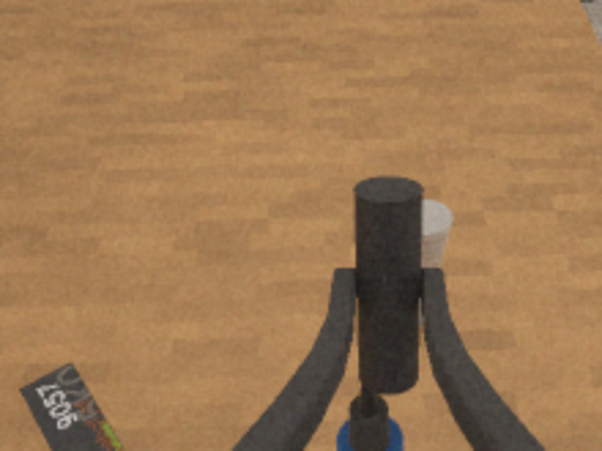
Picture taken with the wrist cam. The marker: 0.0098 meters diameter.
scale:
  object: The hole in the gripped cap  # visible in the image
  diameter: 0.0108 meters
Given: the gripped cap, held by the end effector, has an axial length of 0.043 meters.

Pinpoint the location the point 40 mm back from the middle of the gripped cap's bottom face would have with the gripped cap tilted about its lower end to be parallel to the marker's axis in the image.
[387, 241]
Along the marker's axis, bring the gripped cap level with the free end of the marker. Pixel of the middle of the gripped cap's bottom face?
[388, 385]
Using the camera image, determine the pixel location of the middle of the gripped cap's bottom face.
[388, 377]
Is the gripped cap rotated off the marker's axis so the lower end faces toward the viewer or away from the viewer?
toward
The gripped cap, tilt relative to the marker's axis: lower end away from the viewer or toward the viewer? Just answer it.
toward
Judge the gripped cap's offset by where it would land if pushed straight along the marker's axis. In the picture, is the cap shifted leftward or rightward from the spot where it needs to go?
It's shifted rightward.
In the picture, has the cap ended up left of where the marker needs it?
No
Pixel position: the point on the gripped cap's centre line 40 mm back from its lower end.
[388, 203]
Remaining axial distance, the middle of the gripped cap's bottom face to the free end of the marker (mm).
2.9 mm
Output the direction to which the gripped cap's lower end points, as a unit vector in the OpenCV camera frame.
[0.00, 0.87, 0.50]
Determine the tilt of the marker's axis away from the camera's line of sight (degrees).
34.6°
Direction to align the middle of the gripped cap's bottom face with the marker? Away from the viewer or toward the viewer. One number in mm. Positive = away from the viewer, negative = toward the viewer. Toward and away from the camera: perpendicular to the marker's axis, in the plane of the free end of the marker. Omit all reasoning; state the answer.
-0.3
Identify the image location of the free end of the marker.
[367, 386]
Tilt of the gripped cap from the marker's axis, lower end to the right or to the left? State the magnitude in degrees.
left, 0.8°
